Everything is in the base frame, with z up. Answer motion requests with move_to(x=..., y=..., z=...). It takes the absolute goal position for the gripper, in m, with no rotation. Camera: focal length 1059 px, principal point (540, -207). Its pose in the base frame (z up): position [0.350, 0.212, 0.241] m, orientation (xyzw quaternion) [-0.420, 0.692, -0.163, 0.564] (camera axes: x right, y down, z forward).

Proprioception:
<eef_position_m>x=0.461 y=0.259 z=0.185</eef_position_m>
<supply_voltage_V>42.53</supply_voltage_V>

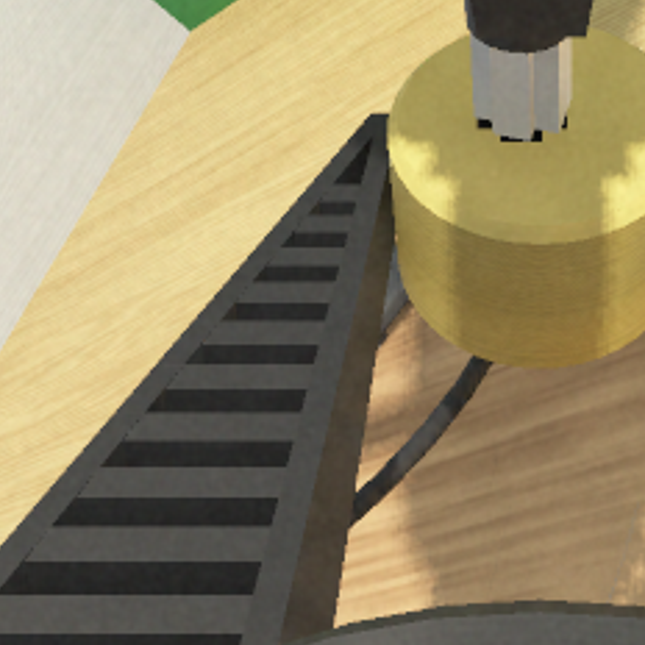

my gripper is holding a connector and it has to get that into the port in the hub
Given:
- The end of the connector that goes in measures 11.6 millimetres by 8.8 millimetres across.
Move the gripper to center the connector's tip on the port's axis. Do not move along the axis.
move_to(x=0.464, y=0.259, z=0.185)
